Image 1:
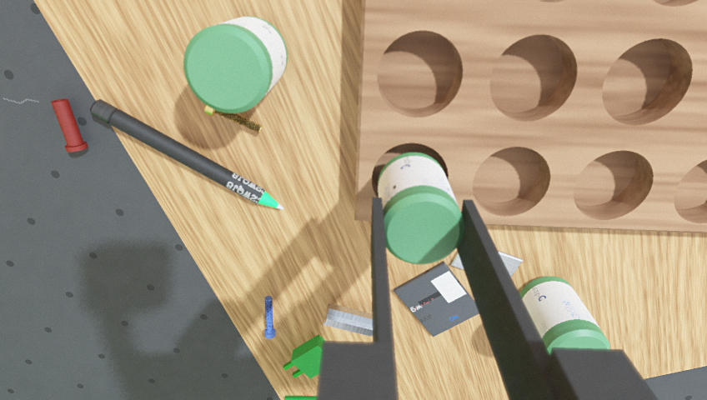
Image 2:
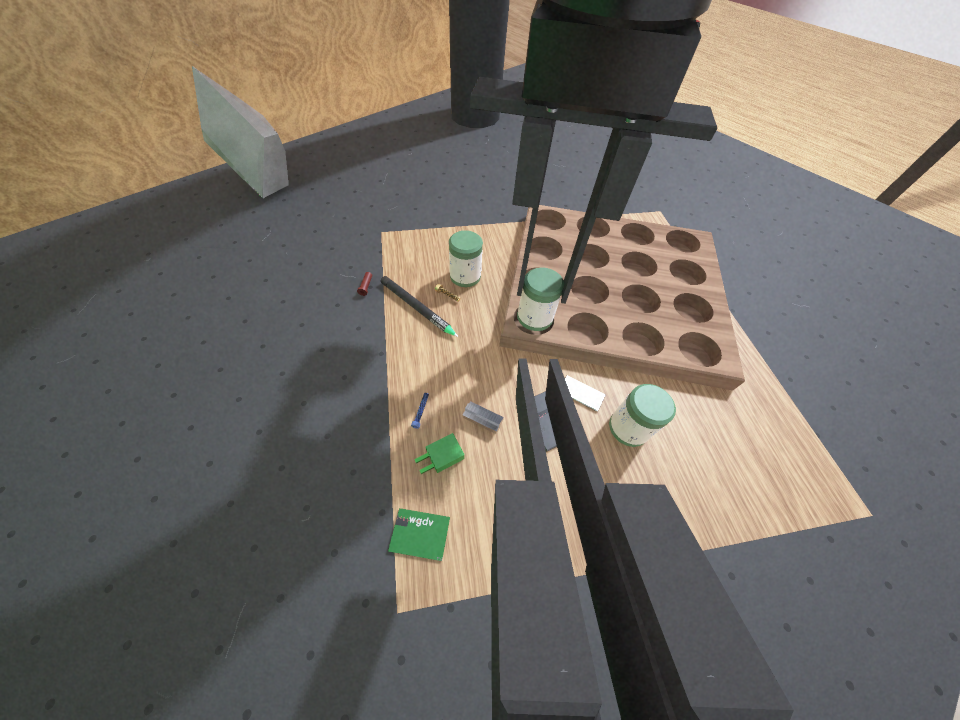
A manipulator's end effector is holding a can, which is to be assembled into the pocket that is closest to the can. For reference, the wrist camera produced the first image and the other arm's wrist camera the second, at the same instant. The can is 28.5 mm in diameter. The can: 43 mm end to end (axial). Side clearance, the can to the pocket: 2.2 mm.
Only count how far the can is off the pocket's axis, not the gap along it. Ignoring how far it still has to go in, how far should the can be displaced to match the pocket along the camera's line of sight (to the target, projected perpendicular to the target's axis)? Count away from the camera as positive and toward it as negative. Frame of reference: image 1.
-0.8 mm
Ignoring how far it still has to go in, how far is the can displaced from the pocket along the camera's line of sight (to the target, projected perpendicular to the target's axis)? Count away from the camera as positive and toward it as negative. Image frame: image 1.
+0.8 mm
